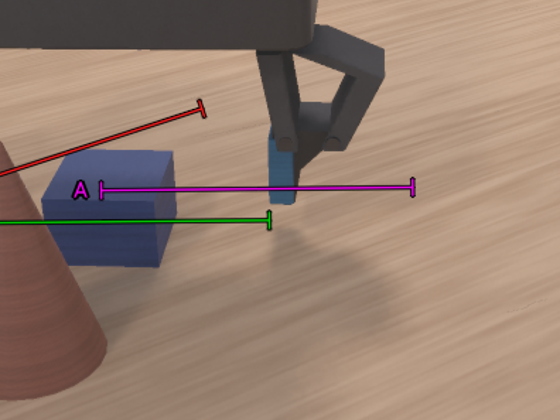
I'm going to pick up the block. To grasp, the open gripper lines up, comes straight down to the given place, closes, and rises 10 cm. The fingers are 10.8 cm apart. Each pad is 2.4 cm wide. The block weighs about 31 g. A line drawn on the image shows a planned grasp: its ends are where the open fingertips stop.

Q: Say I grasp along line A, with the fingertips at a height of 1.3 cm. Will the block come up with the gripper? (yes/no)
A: no
